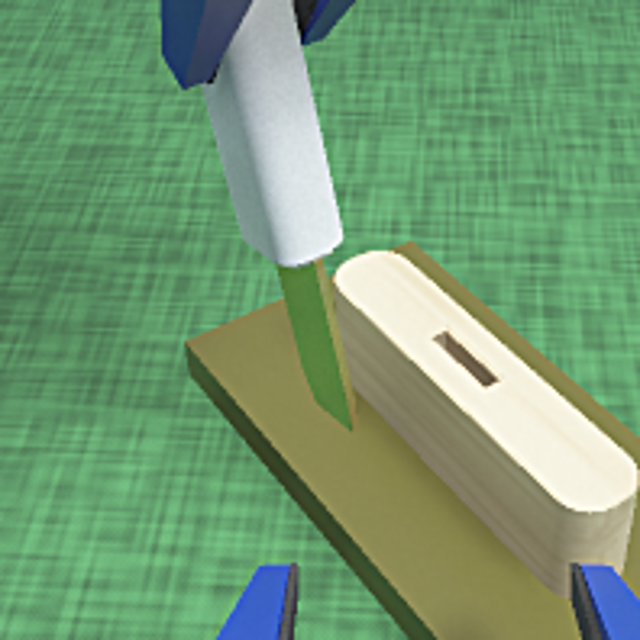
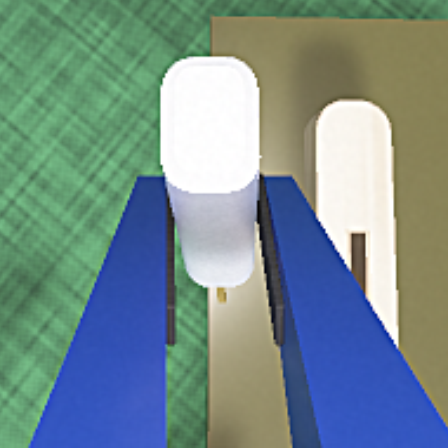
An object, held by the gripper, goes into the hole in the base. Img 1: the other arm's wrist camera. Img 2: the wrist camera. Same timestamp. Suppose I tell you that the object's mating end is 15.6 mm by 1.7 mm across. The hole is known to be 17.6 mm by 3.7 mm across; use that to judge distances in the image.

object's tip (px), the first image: (336, 417)
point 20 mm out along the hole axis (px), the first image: (468, 279)
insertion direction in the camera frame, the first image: [0.01, 0.77, 0.63]
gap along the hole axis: 1.5 mm
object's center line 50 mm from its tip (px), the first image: (280, 188)
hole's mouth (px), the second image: (358, 273)
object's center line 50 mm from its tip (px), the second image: (218, 226)
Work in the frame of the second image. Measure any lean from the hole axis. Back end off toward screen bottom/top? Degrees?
Toward screen top, 11°
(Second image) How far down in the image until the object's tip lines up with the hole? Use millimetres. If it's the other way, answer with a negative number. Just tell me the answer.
+0.2
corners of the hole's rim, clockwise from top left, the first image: (431, 334), (445, 327), (500, 377), (485, 385)
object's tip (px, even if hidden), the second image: (221, 272)
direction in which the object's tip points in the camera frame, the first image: [0.17, 0.84, 0.52]
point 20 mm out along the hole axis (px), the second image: (373, 276)
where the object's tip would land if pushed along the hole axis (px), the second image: (221, 272)
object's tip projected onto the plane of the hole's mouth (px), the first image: (336, 422)
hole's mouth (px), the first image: (465, 355)
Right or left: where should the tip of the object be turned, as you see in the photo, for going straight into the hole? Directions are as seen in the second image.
left
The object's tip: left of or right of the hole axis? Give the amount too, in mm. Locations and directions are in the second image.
left, 30.9 mm
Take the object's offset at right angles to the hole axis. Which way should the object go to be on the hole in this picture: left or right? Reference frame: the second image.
right
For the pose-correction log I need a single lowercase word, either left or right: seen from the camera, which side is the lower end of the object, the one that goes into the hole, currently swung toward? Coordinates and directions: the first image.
right
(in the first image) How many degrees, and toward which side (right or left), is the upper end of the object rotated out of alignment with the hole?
9° to the left
